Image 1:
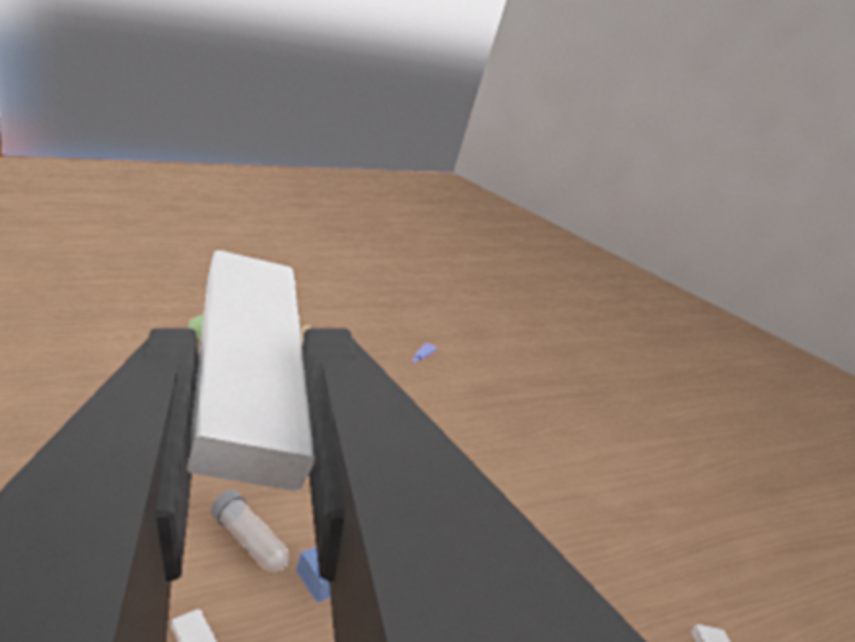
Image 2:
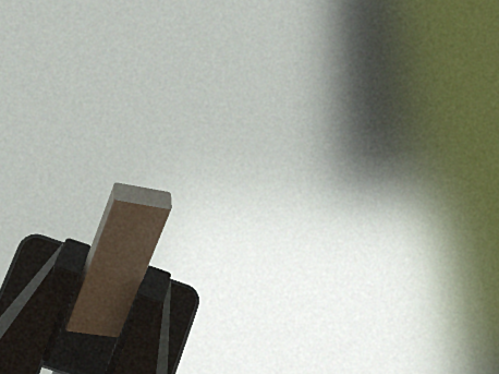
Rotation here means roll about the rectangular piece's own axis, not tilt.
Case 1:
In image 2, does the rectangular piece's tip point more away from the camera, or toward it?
Toward
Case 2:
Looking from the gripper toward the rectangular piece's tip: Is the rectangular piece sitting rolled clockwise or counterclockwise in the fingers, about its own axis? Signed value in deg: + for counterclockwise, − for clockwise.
-15
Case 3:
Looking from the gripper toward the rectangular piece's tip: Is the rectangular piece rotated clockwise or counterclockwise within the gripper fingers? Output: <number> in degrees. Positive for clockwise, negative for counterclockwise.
15
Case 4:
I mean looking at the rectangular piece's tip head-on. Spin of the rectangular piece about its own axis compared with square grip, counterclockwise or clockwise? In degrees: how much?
Counterclockwise, 15°
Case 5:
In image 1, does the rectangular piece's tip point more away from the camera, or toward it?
Away
